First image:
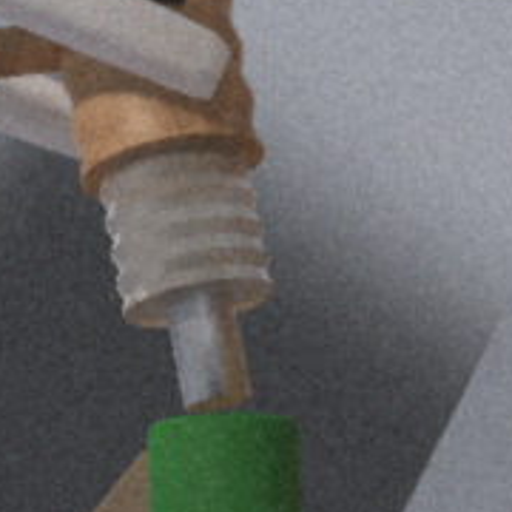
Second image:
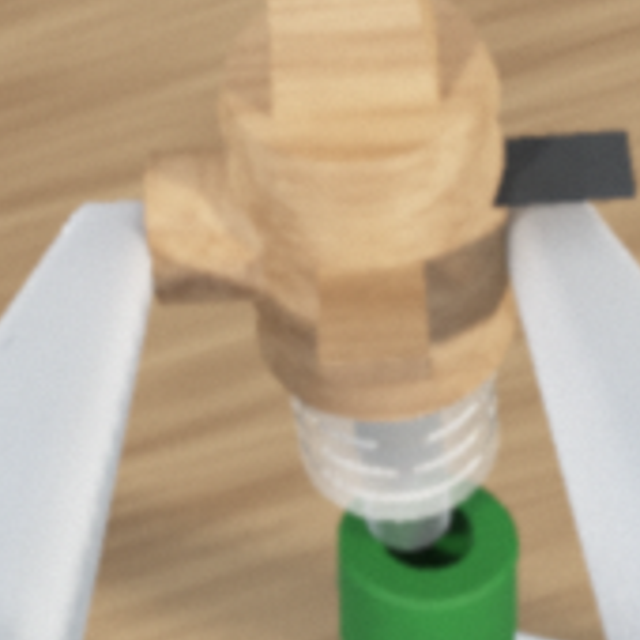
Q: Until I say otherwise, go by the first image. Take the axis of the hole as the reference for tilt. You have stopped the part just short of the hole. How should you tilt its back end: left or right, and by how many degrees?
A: Right, 9°
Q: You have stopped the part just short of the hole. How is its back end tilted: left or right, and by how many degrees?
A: Left, 9°
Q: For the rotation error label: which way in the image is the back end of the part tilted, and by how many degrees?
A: Left, 9°
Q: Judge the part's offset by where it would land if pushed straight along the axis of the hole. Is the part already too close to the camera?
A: No
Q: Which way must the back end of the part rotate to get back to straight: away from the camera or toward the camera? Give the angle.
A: Toward the camera, 3°
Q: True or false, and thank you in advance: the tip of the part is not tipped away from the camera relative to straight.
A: True
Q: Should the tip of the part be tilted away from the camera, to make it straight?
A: Yes
